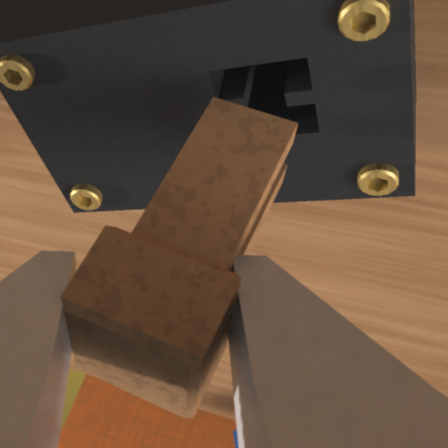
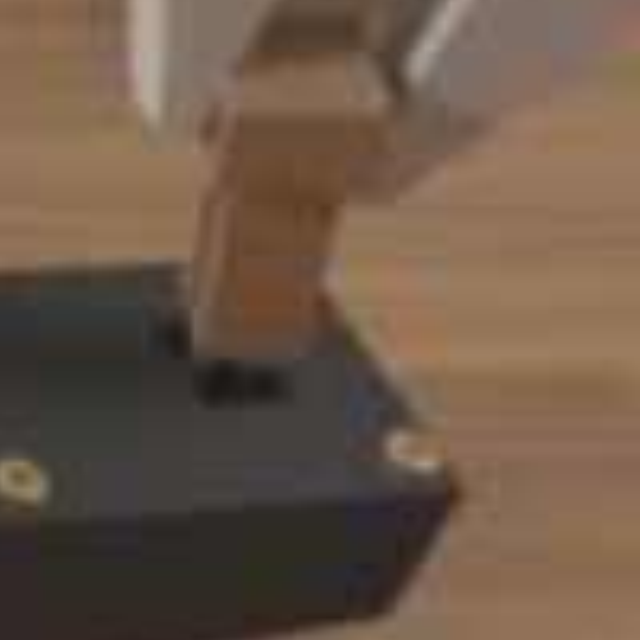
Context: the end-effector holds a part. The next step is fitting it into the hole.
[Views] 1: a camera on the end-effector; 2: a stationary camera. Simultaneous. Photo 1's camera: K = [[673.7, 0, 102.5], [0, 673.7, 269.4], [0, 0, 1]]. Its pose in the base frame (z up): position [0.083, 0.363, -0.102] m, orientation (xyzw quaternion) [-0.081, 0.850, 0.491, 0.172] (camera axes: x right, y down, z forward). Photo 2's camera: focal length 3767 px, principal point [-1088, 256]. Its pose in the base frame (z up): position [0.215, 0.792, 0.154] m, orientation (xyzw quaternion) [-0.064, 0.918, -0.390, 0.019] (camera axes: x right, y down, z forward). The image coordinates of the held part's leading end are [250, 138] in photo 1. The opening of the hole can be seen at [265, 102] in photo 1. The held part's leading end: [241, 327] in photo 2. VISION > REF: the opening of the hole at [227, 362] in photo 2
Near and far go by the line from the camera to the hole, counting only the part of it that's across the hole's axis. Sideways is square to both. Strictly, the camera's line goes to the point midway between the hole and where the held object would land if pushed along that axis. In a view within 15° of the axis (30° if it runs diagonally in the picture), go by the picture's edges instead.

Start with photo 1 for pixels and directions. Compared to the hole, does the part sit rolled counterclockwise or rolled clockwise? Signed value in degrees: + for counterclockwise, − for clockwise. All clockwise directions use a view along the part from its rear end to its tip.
-19
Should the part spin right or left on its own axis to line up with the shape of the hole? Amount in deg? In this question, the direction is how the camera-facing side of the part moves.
left, 19°
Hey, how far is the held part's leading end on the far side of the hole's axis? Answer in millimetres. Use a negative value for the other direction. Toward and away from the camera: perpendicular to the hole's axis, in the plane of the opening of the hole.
+1.2
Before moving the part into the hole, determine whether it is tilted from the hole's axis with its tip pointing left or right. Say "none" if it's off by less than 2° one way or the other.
right
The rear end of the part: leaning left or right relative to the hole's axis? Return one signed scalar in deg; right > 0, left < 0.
-13
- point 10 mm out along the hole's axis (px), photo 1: [257, 148]
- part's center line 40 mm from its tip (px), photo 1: [136, 351]
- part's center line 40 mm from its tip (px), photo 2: [295, 76]
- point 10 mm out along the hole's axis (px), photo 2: [258, 304]
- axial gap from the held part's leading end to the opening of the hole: 7.0 mm
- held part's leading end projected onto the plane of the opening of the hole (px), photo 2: [220, 367]
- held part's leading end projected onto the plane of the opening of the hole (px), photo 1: [256, 106]
